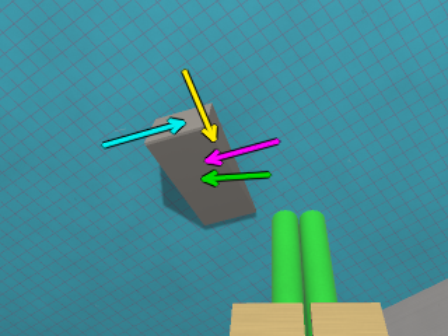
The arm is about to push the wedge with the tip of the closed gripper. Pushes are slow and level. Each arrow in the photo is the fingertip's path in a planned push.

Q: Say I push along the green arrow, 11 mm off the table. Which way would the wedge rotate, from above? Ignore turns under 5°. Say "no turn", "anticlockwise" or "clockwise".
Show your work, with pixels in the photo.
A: The push goes from (268, 174) to (204, 178).
In the photo, it goes mostly left.
The center of mass is at (199, 160).
The push's line passes below the center of mass.
Pushing left, below the center of mass, turns it clockwise.
Answer: clockwise
